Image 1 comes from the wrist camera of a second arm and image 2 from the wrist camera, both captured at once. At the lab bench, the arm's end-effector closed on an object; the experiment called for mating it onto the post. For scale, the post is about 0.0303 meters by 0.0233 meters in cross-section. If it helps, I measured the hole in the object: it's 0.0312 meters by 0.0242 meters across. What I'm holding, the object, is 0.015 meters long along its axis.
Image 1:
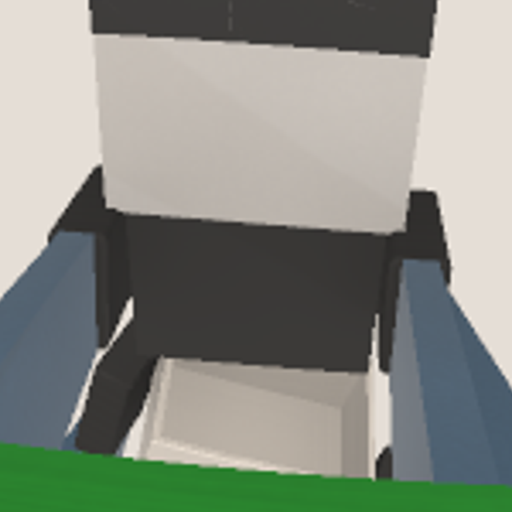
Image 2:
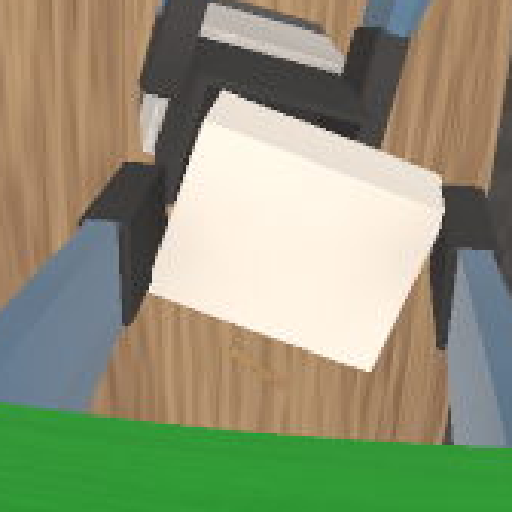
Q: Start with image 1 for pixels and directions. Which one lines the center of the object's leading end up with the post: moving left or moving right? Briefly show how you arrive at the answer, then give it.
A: Leading end at [271, 398], post at [260, 304]
Gap along the axis ≈ 18.6 mm
Pushed straight on, it lands at [274, 308]
Its miss has a component of 14.0 px right
Scale that way ≈ 7.25 px/mm
Offset = 14.0 / 7.25 = 1.9 mm
=> left

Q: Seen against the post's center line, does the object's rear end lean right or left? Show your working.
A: Leading end at [271, 398]
10 mm back along its center line: [252, 435]
If it were straight, that would be at [269, 440]
The difference has a component of 17.5 px left
At about 6.36 px/mm, that's 17.5 / 6.36 = 2.8 mm
Its rear end leans asin(2.8 / 10) = 16° that way, so its leading end points right
=> left

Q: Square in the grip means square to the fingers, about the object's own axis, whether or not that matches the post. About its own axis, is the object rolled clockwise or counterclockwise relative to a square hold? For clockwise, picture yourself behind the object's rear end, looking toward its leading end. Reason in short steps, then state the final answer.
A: Across its leading end, its midline runs from [163, 370] to [375, 423]
Square in the fingers, that would run from [173, 346] to [370, 448]
So it's rolled about 18° clockwise
=> clockwise
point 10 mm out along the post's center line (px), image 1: [259, 355]
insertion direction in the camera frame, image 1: [0.08, -0.80, -0.59]
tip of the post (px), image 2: [267, 161]
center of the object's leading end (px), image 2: [300, 211]
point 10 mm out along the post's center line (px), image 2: [277, 186]
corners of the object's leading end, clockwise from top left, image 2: [223, 89], [440, 174], [371, 321], [168, 246]
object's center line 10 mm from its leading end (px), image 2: [294, 239]
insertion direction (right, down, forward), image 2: [-0.27, -0.43, 0.86]
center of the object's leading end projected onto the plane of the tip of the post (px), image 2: [279, 161]
